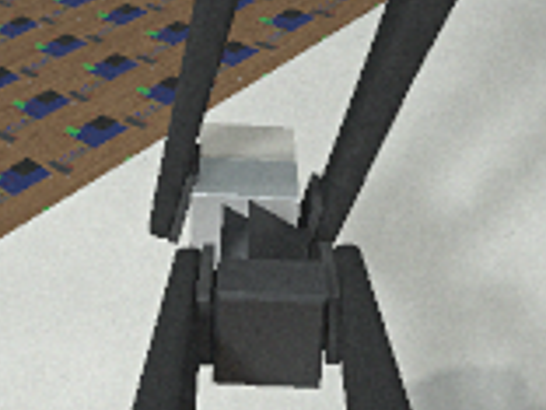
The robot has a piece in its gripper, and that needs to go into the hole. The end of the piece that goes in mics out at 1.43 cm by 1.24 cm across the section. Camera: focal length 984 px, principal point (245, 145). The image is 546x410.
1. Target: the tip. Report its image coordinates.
(266, 230)
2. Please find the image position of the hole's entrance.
(243, 239)
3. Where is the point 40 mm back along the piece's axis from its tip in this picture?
(269, 335)
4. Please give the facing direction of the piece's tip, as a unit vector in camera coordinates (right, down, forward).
[0.01, -0.38, 0.92]
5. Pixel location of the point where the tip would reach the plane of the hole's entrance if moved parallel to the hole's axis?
(266, 207)
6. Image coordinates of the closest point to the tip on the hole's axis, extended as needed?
(242, 262)
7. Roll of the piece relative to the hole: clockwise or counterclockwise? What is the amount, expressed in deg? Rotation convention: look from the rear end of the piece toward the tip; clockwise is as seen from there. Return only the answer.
0°
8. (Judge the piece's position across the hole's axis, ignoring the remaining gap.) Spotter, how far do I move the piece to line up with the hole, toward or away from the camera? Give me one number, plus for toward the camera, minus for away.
-7.9 mm
